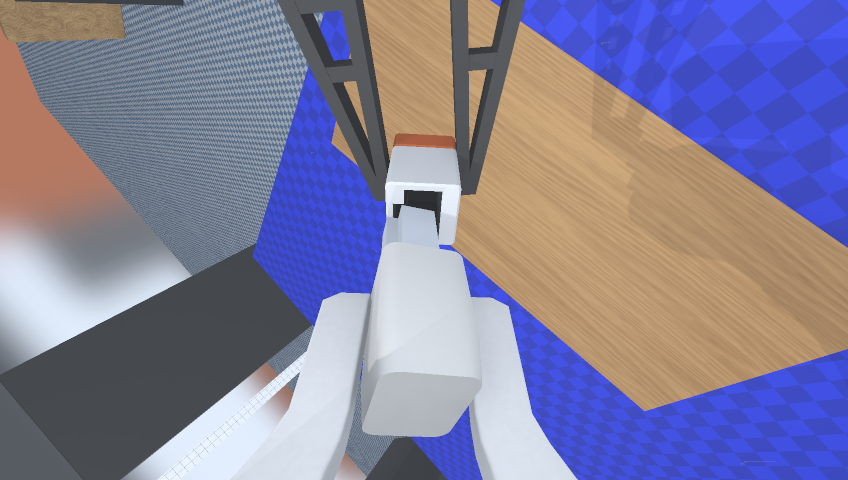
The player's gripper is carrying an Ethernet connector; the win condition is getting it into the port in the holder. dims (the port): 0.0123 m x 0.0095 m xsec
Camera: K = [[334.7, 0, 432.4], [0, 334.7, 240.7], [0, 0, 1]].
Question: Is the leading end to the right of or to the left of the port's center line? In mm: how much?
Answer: 2.1 mm left
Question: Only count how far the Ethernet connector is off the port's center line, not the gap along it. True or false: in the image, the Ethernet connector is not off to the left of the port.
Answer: False
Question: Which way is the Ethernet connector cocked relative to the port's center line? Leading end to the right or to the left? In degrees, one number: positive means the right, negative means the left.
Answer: -4
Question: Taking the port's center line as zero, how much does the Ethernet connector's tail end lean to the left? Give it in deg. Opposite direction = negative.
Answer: -4
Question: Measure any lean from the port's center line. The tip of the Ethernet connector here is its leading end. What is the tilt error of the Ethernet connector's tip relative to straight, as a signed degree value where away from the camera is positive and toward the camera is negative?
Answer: +2°
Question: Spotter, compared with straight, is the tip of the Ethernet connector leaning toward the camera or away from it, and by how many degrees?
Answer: Away from the camera, 2°
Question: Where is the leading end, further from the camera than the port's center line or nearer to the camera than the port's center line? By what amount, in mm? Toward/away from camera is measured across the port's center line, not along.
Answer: 3.2 mm further
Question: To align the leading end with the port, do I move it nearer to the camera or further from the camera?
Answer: nearer
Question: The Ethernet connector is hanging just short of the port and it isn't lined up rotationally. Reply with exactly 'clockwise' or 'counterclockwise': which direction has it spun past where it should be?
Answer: clockwise
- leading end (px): (411,230)
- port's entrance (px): (422,216)
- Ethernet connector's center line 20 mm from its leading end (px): (414,305)
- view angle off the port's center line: 36°
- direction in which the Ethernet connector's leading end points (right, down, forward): [-0.07, -0.63, 0.77]
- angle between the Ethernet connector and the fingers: 4°
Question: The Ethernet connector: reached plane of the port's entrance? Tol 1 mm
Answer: yes
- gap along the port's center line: 0.6 mm
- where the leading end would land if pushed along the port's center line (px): (411,228)
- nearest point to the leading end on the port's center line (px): (422,218)
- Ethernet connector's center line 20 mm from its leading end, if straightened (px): (405,307)
